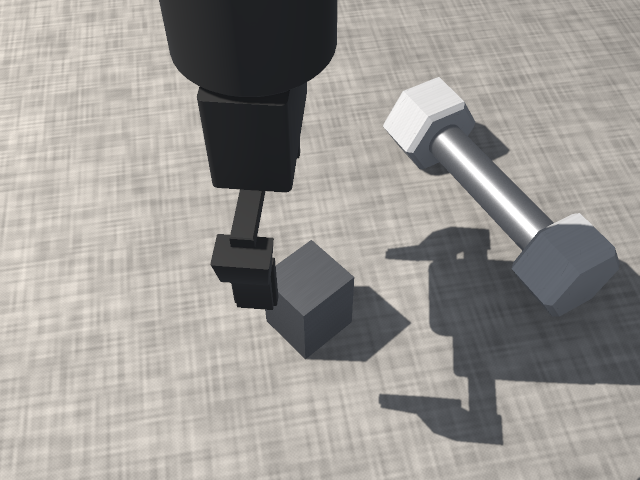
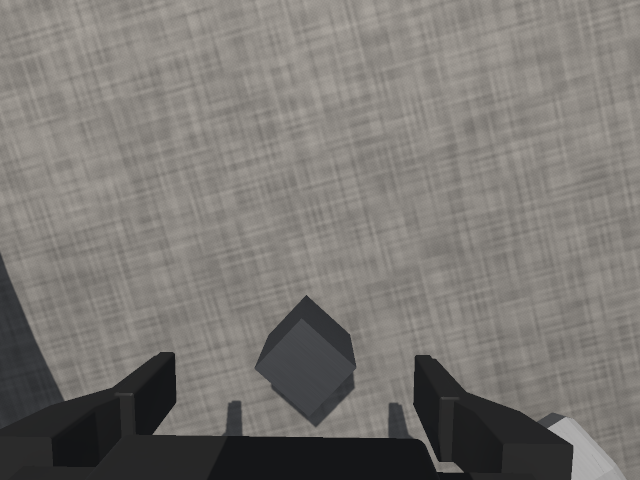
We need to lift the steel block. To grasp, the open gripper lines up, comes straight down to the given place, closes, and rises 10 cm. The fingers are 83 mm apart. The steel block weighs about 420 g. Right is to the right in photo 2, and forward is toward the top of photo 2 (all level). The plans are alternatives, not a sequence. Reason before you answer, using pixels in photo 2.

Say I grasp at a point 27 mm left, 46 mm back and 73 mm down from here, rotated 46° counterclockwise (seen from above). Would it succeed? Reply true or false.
Open fingertips: (208, 446) and (309, 345)
Their height above the table: 18 mm
Way in: a finger hits the steel block at (327, 371).
Answer: false

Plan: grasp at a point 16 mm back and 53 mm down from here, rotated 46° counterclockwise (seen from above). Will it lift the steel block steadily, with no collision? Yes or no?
Open fingertips: (247, 416) and (362, 300)
Their height above the table: 38 mm
Way in: clear.
The fingers overlap it by 7 mm from their tips.
Width at the pads: 33 mm
Once gripped, the pads press on it head-on.
Weight: about 420 g
Center of mass: (307, 349), 1 mm horizontally from the middle of where it's gripped
The pads can hold that.
Answer: Yes

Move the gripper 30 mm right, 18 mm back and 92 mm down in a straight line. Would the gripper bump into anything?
Path of the gripper's tip: (294, 378) to (356, 337)
Height above the table: 91 mm to -1 mm
After 61 mm, a finger hits the steel block at (258, 359).
Answer: Yes

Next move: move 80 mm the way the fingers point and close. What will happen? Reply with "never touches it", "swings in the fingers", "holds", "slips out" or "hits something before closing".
Open fingertips: (232, 311) and (379, 313)
Their height above the table: 11 mm
Way in: clear.
The fingers overlap it by 34 mm from their tips.
They meet a corner or a slope.
That's too steep for friction to hold.
Answer: slips out

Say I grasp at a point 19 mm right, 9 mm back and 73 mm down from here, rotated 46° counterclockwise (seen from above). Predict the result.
Open fingertips: (287, 383) and (393, 278)
Their height above the table: 18 mm
Way in: clear.
The fingers overlap it by 27 mm from their tips.
Width at the pads: 33 mm
Once gripped, the pads press on it head-on.
Weight: about 420 g
Center of mass: (307, 349), 6 mm horizontally from the middle of where it's gripped
The pads can hold that.
Answer: It's held firmly, and lifts cleanly.
